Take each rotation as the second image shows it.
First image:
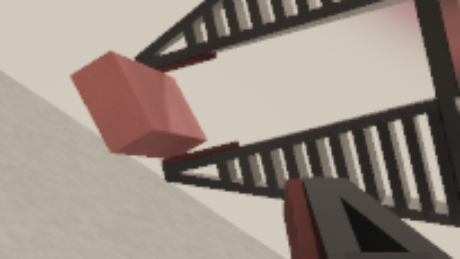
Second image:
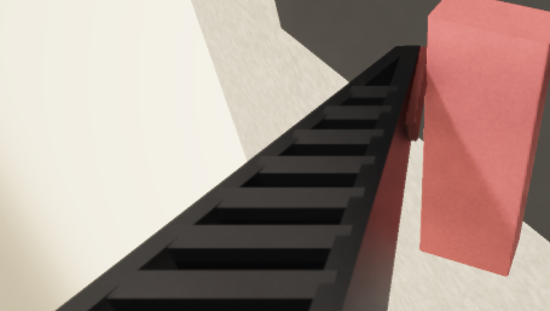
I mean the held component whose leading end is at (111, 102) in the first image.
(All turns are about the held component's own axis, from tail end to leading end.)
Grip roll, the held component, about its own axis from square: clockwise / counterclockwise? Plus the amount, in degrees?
clockwise, 15.6°

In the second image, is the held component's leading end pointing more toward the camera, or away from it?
away
